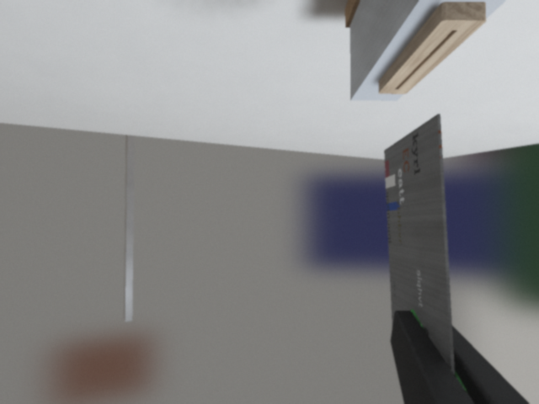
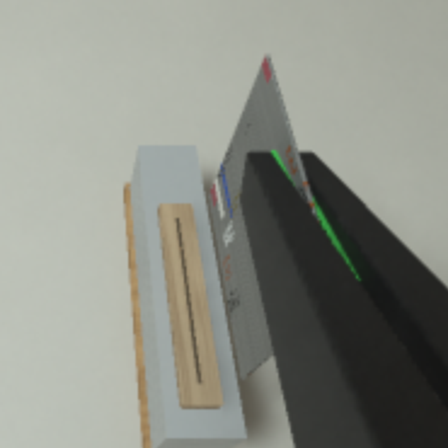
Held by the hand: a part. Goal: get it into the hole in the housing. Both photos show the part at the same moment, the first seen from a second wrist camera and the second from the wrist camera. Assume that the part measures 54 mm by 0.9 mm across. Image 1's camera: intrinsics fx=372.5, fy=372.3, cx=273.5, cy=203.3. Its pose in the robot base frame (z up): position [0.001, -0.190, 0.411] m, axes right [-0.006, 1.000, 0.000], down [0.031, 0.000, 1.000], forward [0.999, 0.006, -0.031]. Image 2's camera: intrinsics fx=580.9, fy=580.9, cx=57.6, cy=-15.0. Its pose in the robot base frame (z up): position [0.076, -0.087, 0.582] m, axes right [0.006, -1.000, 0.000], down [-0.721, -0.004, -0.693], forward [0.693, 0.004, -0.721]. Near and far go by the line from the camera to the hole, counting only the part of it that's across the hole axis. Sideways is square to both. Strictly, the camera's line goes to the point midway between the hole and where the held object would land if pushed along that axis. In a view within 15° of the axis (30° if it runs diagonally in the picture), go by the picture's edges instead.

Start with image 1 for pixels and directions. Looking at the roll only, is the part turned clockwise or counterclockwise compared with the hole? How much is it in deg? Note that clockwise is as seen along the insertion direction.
0°

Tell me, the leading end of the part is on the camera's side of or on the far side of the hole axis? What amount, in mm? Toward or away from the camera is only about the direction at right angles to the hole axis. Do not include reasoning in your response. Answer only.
Camera's side, 5.9 mm

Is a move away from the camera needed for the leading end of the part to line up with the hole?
Yes

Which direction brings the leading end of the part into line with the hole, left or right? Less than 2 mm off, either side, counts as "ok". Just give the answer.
Right

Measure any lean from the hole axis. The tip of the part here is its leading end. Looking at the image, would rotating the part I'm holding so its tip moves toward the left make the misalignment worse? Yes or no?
Yes

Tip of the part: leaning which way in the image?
Left

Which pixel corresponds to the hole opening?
[420, 65]

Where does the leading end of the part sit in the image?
[406, 135]

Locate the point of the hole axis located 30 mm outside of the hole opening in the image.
[421, 143]

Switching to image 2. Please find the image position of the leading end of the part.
[224, 279]

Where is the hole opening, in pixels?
[187, 293]

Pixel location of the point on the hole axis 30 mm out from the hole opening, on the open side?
[202, 264]

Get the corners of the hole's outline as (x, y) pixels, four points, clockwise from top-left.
[176, 220], [179, 220], [201, 379], [197, 379]

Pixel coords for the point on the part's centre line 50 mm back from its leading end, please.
[259, 221]

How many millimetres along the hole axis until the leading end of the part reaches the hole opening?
27.6 mm

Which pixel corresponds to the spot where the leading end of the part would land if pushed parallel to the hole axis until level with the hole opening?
[208, 304]

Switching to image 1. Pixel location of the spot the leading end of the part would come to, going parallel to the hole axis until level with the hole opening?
[405, 61]
